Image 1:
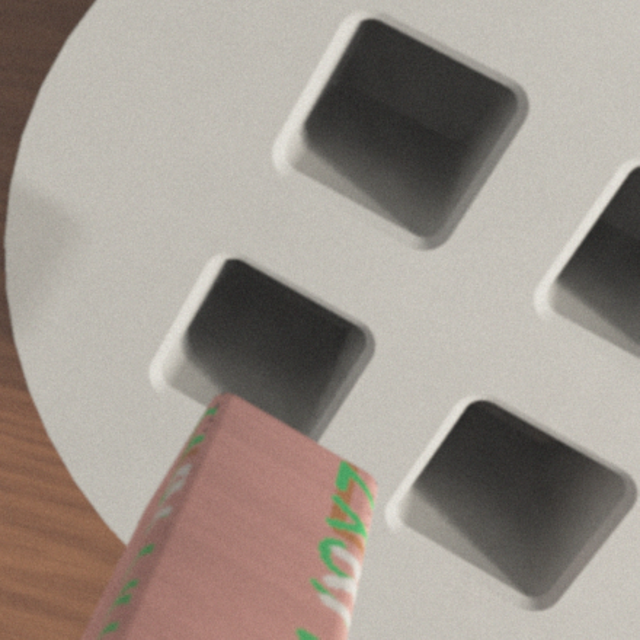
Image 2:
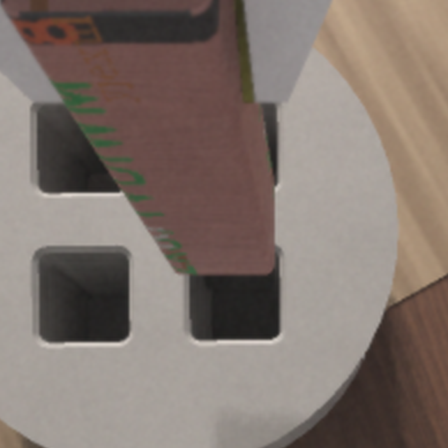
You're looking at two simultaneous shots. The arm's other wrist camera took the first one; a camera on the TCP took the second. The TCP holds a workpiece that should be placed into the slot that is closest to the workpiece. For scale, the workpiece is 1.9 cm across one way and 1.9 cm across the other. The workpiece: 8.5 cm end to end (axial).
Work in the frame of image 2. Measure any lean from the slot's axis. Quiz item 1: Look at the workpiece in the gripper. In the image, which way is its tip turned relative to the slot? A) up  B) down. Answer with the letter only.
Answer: B

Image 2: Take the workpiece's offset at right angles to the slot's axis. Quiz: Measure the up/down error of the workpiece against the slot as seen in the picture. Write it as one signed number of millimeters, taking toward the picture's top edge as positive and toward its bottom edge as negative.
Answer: +7 mm

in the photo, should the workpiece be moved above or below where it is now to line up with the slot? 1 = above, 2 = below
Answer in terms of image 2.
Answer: 2

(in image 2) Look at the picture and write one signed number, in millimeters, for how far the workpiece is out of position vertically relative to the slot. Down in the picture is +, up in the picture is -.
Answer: -7 mm
